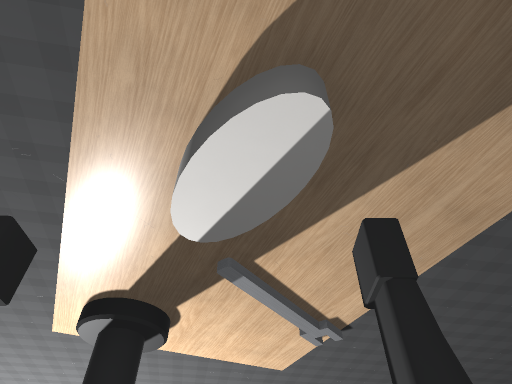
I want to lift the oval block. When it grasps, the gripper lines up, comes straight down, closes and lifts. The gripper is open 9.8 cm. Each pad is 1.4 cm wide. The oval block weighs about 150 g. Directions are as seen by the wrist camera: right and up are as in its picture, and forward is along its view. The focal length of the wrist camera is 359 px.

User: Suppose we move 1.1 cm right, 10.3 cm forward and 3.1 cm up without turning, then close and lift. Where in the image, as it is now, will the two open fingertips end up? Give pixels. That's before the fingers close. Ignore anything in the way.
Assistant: [158, 160] and [326, 161]

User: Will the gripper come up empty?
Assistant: No

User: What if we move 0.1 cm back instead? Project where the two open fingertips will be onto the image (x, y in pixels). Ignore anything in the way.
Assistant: [24, 234] and [357, 236]

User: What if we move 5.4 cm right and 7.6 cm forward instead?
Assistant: [227, 216] and [420, 217]

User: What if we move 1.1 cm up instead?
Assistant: [27, 195] and [356, 197]
